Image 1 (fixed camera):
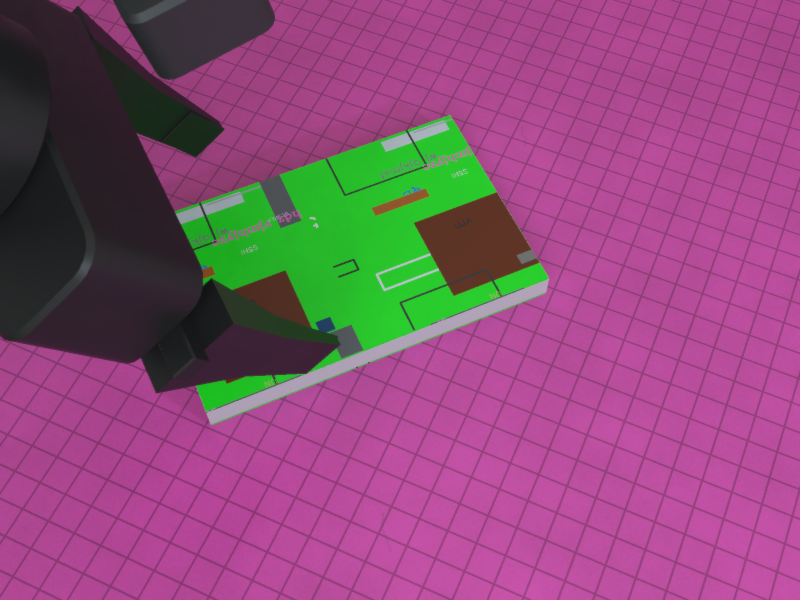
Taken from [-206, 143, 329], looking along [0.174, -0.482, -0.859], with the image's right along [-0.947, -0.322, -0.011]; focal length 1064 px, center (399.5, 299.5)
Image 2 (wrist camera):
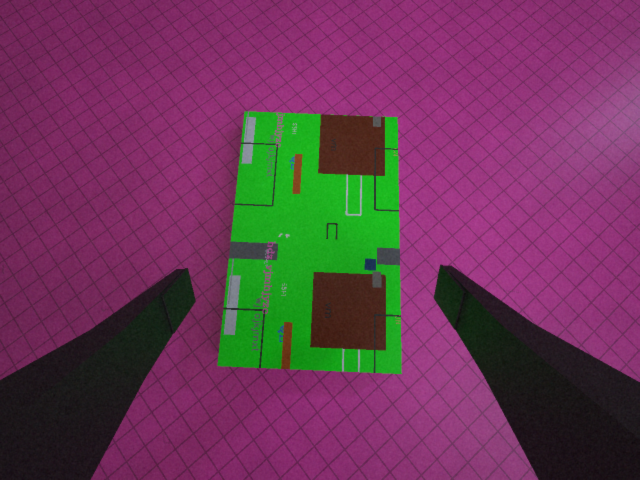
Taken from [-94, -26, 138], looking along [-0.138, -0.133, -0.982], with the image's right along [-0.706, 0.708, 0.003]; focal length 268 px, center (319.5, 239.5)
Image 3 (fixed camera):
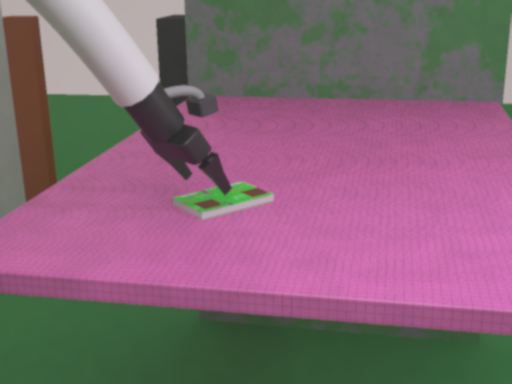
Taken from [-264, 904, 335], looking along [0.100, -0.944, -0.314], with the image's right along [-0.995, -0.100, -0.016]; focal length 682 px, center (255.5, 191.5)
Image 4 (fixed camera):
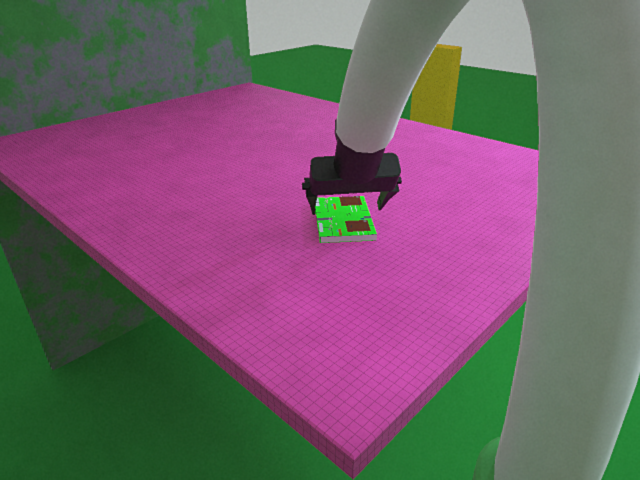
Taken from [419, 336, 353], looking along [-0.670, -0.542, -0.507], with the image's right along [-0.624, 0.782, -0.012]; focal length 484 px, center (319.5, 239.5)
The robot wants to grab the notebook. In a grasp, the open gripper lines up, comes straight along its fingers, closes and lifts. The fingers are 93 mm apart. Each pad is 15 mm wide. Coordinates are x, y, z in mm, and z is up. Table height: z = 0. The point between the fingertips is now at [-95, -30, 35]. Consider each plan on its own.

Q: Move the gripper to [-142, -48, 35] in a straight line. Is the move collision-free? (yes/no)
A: yes

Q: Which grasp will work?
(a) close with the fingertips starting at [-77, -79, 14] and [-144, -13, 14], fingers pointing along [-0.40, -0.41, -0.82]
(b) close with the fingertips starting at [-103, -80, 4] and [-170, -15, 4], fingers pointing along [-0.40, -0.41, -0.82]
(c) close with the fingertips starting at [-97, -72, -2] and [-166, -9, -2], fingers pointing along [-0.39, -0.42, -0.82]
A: (a)

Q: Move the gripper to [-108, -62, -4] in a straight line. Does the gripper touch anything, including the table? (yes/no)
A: yes

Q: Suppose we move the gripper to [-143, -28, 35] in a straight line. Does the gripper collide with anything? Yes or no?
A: No

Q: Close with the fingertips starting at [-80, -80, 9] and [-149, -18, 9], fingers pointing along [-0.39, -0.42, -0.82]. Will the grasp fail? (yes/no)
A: no

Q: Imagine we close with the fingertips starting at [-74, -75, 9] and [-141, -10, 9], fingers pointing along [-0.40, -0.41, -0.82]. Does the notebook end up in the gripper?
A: Yes.

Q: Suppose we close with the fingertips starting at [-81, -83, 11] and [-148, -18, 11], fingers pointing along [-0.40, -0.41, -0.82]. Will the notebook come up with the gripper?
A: Yes

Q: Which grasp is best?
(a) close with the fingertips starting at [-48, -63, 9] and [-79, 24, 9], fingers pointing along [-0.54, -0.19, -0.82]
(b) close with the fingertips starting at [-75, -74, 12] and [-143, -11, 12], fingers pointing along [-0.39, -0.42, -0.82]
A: (b)

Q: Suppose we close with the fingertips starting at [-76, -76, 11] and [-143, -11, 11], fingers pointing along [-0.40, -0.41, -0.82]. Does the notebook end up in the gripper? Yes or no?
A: Yes
